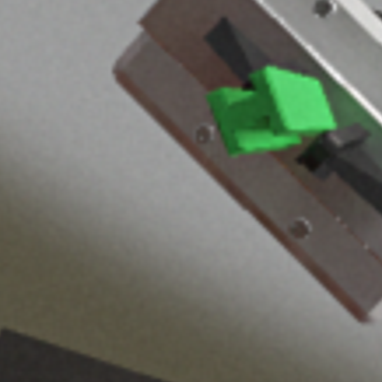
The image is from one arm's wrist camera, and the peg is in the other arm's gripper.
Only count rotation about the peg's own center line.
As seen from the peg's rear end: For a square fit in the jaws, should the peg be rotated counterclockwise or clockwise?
clockwise
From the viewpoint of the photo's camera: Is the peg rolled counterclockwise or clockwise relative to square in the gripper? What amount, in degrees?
clockwise, 23°
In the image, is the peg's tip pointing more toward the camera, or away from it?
toward
